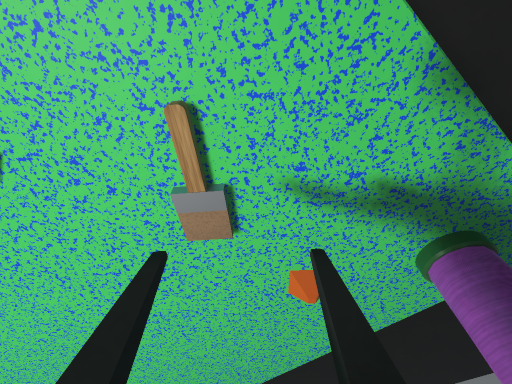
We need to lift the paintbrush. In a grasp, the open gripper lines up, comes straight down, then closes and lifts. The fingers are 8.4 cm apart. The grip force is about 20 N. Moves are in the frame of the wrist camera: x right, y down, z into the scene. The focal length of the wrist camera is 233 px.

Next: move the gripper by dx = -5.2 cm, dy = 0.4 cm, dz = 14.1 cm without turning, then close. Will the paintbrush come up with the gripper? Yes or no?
Yes

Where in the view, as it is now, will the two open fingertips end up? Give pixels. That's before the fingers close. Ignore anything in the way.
[168, 225] and [238, 224]

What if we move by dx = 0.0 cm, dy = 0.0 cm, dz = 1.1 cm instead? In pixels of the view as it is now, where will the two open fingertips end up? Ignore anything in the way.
[173, 249] and [306, 246]

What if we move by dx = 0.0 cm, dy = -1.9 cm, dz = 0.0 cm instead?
[166, 221] and [310, 219]

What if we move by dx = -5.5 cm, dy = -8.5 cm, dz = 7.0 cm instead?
[134, 136] and [229, 135]

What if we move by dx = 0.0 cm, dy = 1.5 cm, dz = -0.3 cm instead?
[164, 282] and [311, 279]

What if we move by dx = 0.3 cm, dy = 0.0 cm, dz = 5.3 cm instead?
[195, 236] and [298, 234]

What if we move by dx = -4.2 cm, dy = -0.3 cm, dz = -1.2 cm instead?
[79, 254] and [237, 251]

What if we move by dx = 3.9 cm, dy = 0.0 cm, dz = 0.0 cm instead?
[234, 253] and [377, 251]
